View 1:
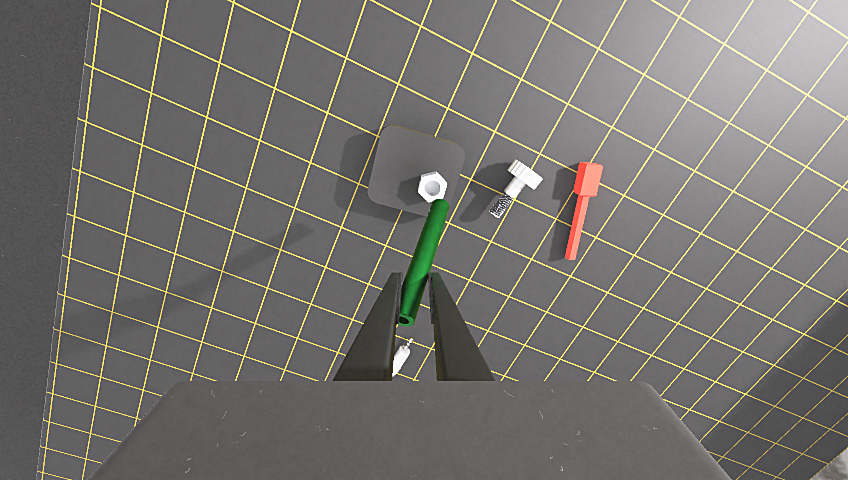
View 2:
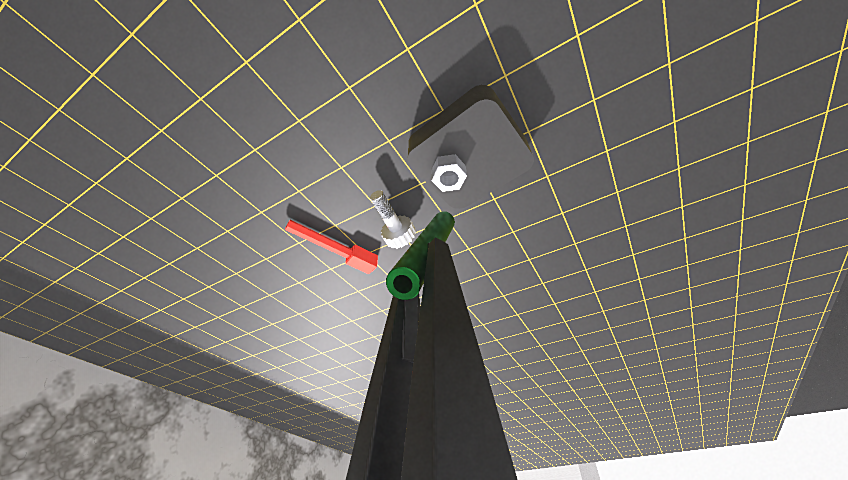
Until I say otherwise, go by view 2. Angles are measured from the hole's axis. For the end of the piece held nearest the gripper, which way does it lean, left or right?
left
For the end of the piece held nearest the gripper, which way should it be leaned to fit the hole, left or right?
right
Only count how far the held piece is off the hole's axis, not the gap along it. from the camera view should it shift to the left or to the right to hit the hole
to the right
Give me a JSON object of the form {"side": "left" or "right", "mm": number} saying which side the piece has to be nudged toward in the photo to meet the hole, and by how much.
{"side": "right", "mm": 4.4}
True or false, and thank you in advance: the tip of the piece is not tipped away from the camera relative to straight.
False
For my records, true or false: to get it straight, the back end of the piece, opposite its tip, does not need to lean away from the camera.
False
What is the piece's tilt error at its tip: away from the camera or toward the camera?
The tip is off by 30° away from the camera.
